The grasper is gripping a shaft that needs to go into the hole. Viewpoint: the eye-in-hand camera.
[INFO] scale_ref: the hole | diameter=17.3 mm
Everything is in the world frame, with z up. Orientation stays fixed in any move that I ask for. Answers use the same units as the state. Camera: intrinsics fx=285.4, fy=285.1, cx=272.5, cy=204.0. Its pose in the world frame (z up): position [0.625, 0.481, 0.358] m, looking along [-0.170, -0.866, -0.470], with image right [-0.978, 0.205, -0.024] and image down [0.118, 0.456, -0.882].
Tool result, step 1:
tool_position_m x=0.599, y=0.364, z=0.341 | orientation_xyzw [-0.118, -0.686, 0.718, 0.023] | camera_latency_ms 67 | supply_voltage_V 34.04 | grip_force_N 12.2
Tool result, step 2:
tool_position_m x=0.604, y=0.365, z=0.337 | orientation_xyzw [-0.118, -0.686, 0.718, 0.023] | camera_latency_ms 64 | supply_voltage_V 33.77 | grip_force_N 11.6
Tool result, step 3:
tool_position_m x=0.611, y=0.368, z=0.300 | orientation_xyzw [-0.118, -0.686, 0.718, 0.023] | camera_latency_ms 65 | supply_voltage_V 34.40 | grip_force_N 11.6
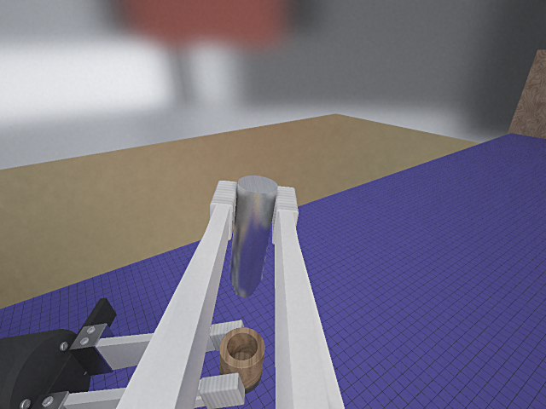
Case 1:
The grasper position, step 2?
x=0.604, y=0.365, z=0.337

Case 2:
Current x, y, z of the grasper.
x=0.611, y=0.368, z=0.300

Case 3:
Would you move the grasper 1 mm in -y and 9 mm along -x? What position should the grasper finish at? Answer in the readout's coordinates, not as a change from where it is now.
x=0.602, y=0.367, z=0.300

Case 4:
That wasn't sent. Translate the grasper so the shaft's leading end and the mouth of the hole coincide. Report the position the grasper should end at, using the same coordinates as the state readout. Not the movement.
x=0.615, y=0.369, z=0.259
